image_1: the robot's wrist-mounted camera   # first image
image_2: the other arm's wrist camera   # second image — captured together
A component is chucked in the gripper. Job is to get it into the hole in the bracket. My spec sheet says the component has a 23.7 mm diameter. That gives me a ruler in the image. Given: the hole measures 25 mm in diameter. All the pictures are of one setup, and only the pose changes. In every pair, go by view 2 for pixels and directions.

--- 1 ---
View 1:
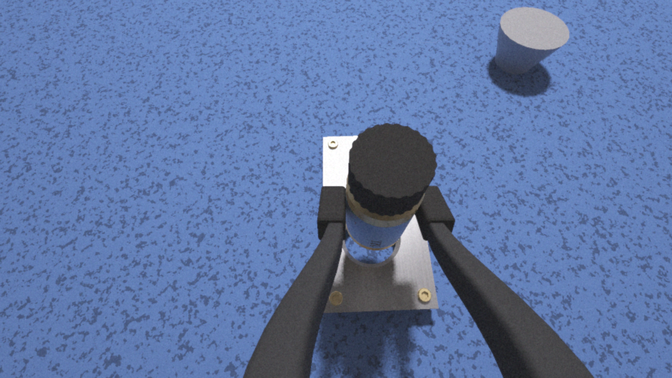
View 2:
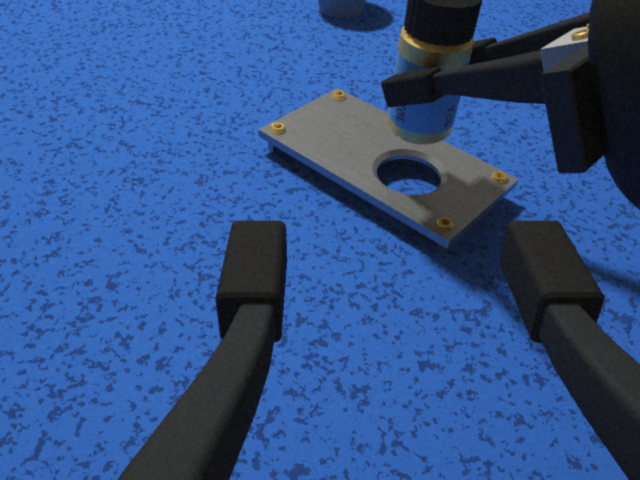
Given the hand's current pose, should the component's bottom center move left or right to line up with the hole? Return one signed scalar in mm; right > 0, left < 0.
0.0
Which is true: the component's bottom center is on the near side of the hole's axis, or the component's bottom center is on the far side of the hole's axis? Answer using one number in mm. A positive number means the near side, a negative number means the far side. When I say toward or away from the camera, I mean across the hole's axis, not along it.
0.0

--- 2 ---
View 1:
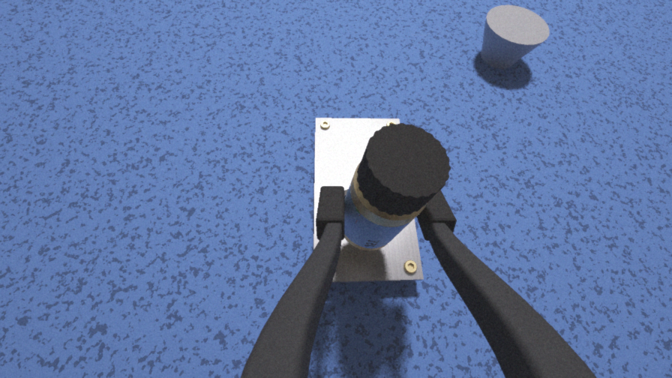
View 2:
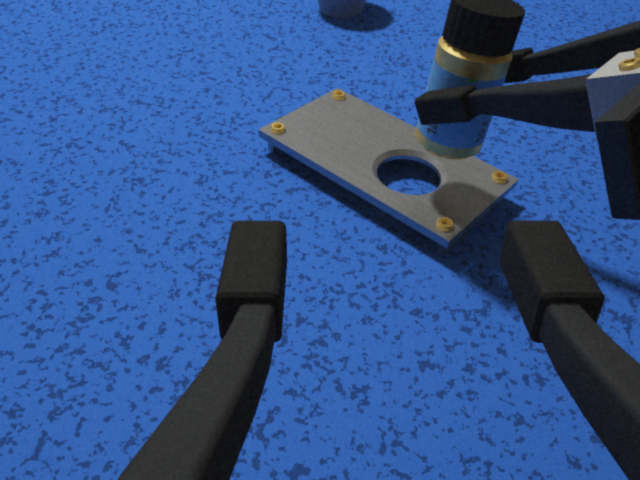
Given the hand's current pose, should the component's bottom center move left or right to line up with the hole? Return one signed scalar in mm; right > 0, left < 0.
-11.0
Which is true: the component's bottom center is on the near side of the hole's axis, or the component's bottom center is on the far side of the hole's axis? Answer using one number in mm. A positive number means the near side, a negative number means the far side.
5.7

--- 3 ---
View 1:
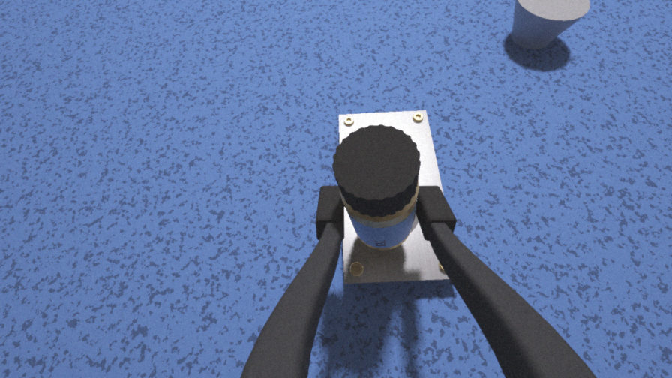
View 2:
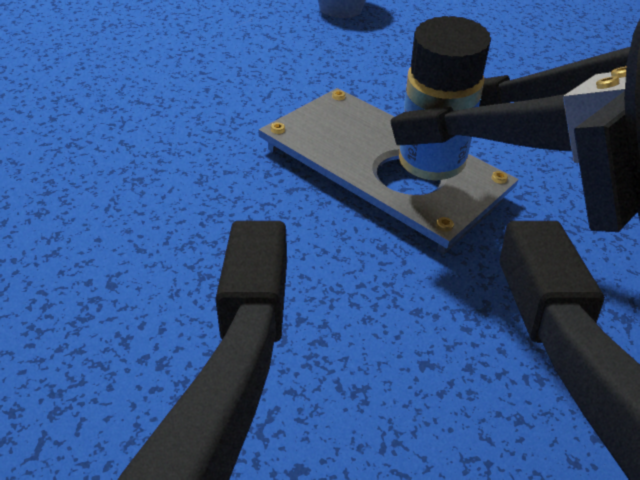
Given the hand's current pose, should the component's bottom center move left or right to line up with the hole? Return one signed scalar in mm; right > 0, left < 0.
-7.2
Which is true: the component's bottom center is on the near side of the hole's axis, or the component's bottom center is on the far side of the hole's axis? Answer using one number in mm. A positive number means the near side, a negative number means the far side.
9.8

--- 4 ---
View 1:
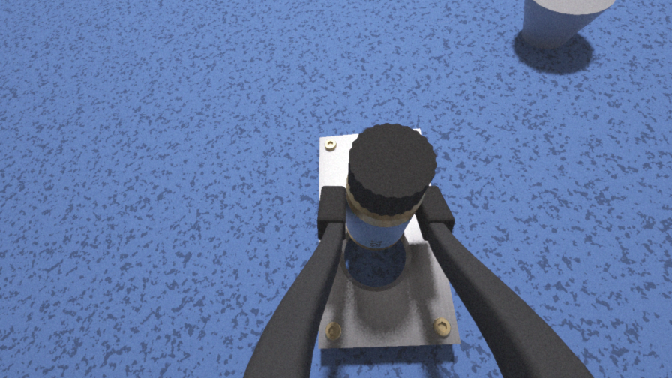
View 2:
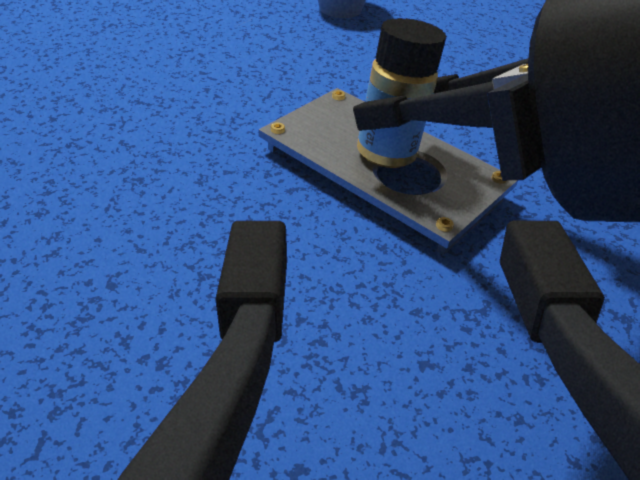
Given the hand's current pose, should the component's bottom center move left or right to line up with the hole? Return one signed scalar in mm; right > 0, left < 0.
10.2
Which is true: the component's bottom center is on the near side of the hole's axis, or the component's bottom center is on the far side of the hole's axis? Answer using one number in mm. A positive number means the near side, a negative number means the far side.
-6.9

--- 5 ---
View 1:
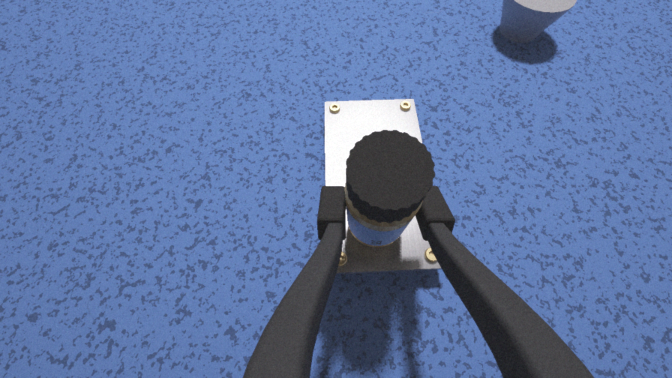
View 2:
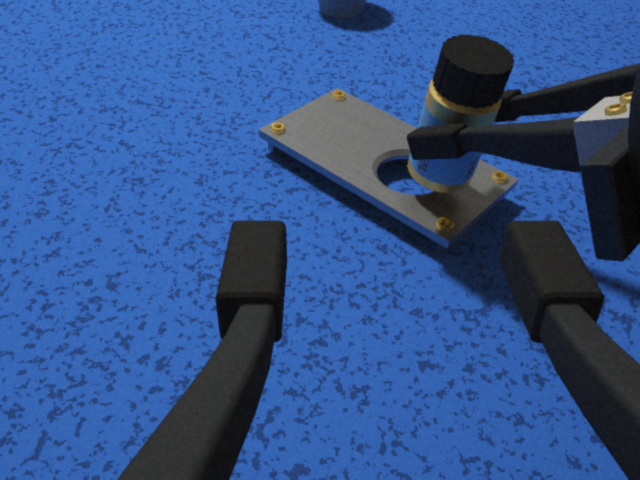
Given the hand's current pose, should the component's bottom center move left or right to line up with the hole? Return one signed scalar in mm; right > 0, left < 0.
-10.7
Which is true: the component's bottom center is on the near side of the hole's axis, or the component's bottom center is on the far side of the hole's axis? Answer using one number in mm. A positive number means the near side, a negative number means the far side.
7.1
